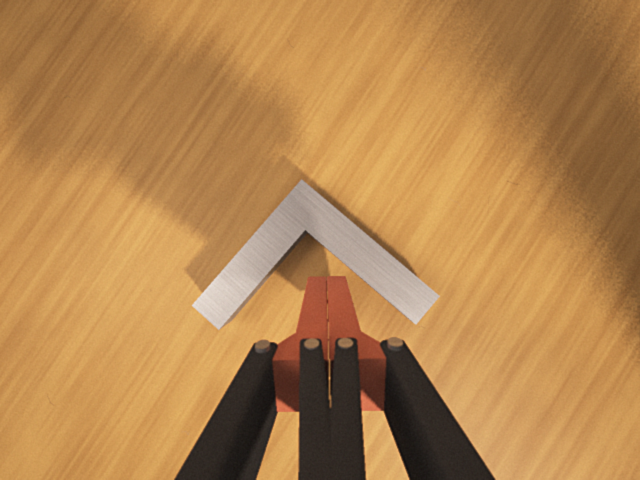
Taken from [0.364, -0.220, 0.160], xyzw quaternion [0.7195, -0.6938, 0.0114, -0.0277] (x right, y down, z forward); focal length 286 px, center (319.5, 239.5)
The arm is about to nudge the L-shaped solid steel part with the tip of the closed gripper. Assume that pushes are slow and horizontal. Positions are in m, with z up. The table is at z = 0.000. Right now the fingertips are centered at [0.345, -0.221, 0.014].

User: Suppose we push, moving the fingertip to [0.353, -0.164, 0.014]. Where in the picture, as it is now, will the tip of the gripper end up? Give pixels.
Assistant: [215, 273]

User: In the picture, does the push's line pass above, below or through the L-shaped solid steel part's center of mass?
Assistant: Below it

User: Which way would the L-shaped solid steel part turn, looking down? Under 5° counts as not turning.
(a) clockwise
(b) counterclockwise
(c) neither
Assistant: a

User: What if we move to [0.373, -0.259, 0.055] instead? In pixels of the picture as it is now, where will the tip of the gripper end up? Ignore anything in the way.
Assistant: [436, 235]

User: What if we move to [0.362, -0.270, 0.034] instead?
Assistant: [441, 264]
